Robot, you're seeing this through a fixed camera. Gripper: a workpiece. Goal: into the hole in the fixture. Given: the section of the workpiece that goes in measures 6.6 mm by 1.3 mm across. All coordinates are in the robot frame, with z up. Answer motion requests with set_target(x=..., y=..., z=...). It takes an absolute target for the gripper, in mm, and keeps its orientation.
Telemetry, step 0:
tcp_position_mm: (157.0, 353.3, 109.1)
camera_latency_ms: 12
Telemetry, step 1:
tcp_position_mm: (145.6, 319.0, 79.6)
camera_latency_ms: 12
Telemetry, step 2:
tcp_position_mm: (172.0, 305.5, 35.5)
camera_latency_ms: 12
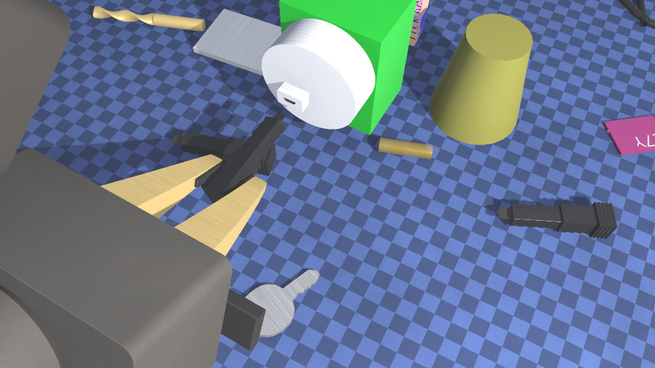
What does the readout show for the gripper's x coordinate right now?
172.0
